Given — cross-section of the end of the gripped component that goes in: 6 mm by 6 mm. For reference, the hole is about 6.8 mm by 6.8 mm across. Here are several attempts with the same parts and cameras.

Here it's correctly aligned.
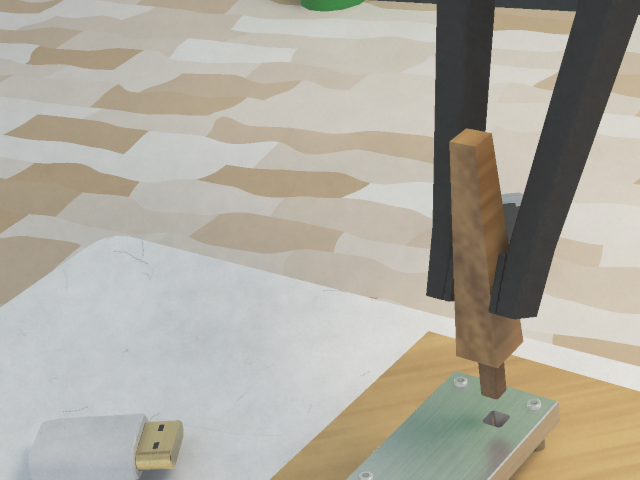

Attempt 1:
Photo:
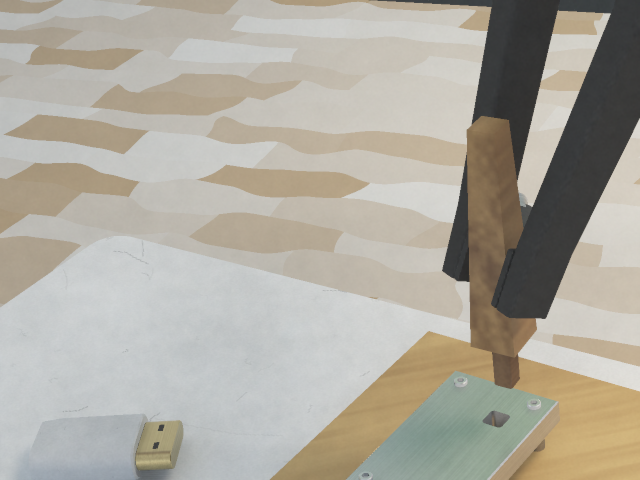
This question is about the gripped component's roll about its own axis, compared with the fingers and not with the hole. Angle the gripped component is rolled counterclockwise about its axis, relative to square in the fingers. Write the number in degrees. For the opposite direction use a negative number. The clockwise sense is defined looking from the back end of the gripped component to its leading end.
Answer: 27

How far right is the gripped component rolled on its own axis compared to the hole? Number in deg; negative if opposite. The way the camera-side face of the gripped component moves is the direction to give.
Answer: 4

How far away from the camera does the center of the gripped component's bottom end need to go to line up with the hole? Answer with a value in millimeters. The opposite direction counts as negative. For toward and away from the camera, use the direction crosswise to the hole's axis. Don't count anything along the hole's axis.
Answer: 2.1
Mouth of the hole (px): (496, 419)
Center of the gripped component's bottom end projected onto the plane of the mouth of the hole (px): (510, 422)

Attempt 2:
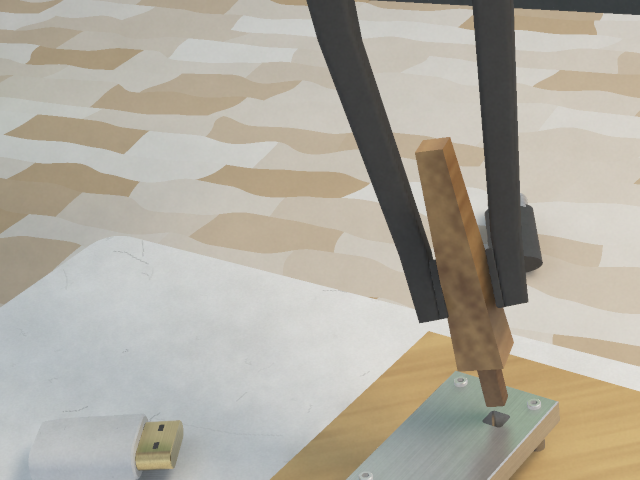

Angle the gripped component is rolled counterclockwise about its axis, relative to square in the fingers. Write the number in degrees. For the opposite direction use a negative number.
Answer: -14

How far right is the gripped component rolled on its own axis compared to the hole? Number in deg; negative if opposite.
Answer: 19

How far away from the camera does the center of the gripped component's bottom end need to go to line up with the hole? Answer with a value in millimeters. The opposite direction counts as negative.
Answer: -1.2
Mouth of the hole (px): (496, 419)
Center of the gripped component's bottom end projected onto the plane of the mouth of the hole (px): (498, 416)

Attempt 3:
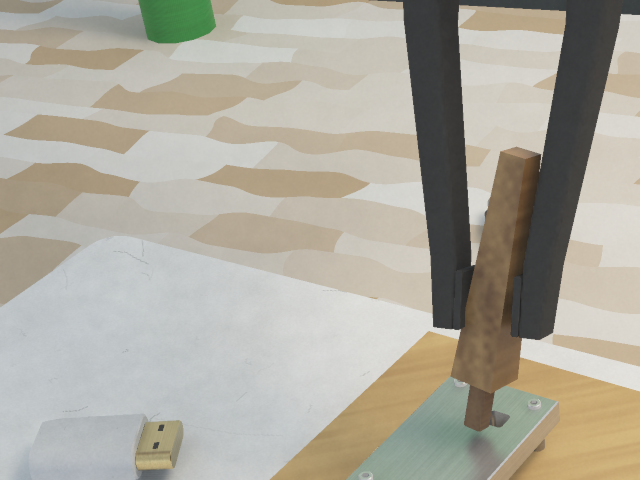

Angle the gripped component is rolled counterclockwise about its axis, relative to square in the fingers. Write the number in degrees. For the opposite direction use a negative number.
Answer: -13

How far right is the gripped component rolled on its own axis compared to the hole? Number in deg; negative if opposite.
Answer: -2

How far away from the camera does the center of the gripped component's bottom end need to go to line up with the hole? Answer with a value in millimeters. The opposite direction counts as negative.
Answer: 6.9
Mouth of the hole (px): (496, 419)
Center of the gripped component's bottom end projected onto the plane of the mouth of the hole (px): (477, 434)

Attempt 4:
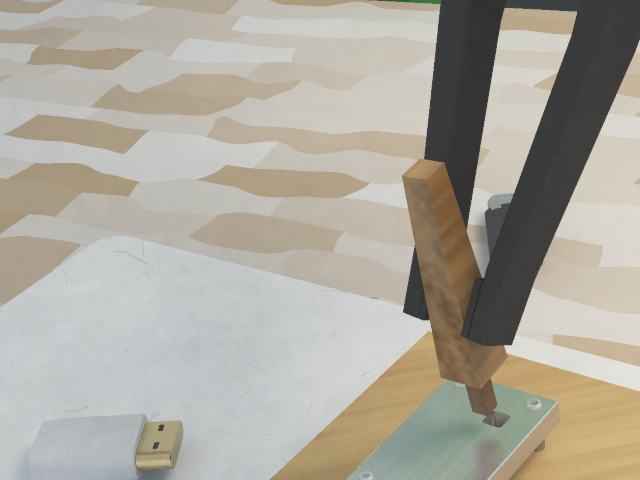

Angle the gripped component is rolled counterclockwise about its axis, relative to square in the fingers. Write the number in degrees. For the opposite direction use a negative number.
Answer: 6

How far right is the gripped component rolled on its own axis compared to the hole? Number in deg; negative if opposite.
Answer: -2

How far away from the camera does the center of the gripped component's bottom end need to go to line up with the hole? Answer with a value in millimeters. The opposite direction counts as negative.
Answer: 3.7
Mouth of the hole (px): (496, 419)
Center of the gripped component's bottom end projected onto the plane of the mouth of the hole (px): (486, 427)

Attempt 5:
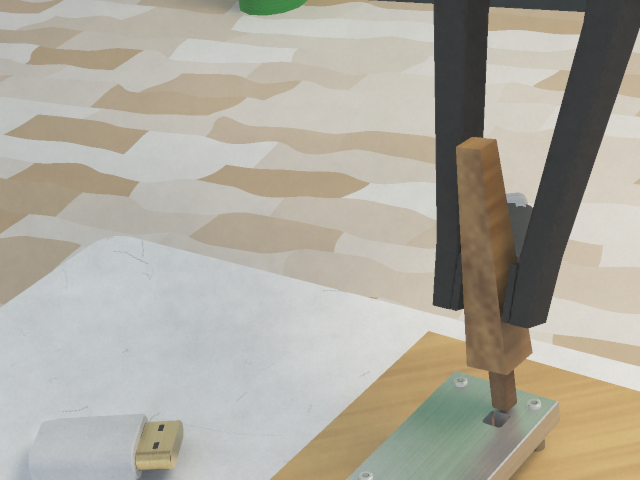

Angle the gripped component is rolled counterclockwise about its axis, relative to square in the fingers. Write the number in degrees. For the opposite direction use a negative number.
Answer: -6

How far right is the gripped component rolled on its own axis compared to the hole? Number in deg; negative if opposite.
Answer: 0

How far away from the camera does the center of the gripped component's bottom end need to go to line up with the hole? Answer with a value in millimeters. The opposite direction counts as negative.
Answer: -4.7
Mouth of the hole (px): (496, 419)
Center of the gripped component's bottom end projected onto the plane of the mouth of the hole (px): (505, 408)

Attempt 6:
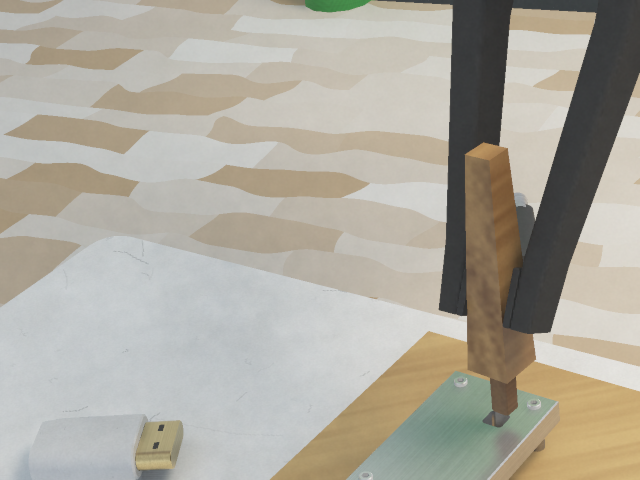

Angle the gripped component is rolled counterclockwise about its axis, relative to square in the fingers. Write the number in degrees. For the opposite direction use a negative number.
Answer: -5

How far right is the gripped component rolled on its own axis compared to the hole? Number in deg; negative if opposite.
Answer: -5

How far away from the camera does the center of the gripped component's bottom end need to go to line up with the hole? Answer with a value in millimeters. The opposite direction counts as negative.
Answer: 2.1
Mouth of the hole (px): (496, 419)
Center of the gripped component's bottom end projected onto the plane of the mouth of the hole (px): (506, 422)

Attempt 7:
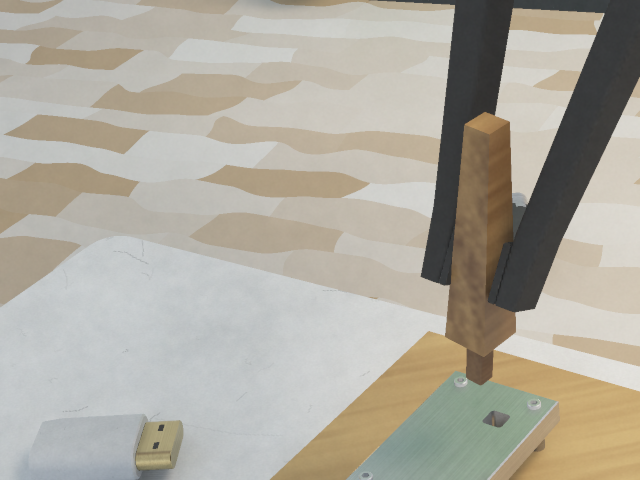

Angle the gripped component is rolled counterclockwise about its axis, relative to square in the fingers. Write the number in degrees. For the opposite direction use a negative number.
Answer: -7

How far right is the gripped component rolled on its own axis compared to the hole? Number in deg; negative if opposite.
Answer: -7

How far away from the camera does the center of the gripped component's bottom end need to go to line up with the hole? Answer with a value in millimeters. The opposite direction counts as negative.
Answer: 6.1
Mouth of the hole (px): (496, 419)
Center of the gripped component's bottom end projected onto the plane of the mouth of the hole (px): (484, 432)
